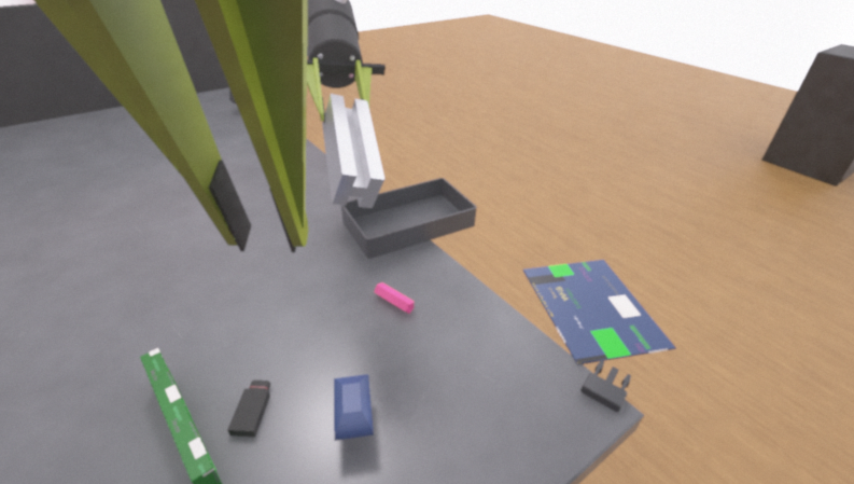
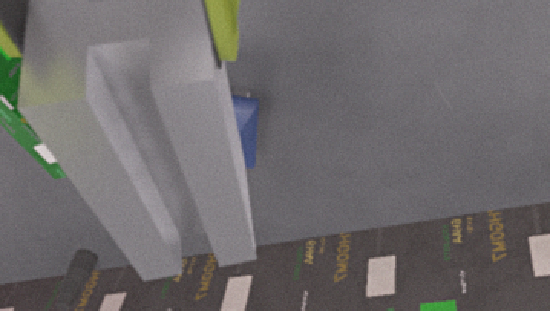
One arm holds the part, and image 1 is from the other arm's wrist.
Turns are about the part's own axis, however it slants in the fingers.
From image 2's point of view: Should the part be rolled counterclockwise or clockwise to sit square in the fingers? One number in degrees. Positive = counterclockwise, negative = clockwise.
-12
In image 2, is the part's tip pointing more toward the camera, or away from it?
Away
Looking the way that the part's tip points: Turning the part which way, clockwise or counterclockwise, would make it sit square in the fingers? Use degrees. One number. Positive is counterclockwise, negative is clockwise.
-12
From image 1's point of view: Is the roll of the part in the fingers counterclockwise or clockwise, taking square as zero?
Clockwise
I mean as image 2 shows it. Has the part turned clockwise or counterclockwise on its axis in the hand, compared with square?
Counterclockwise
